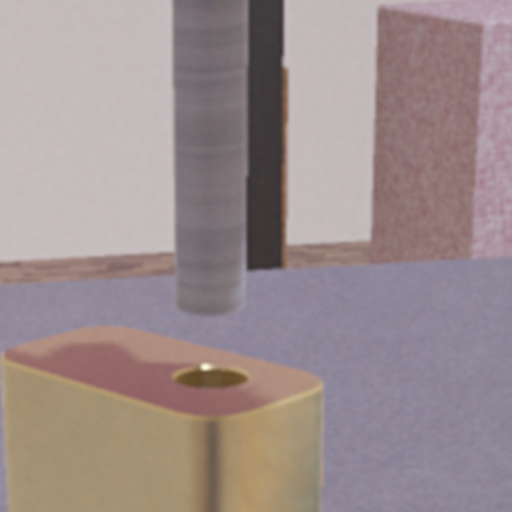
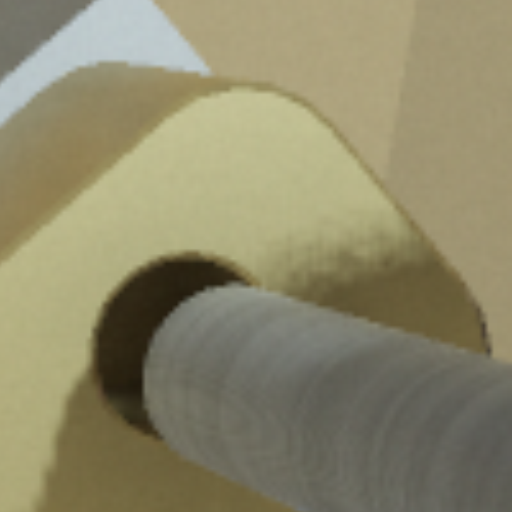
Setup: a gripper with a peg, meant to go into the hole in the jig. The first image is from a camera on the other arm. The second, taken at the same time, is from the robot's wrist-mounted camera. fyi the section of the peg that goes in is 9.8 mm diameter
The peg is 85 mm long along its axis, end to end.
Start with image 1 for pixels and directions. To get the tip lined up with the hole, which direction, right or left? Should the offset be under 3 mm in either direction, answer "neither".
neither
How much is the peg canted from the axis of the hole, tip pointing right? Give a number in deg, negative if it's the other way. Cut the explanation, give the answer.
0
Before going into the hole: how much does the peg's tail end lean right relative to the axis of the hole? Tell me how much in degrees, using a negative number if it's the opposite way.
0
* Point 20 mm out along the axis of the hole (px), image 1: (210, 240)
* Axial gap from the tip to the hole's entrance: 10.8 mm
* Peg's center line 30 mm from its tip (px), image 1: (209, 93)
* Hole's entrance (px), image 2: (188, 351)
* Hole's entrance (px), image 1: (211, 376)
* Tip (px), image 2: (231, 376)
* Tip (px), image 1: (209, 303)
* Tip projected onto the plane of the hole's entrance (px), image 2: (188, 353)
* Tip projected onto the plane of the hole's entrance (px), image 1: (210, 376)
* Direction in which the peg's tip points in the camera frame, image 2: [-0.42, 0.03, 0.91]
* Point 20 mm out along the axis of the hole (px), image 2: (271, 395)
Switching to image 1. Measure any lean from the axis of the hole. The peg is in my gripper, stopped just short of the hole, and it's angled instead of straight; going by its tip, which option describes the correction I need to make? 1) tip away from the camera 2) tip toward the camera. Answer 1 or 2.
2
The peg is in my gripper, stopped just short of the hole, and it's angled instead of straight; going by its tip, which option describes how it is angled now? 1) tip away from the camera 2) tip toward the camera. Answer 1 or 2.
1
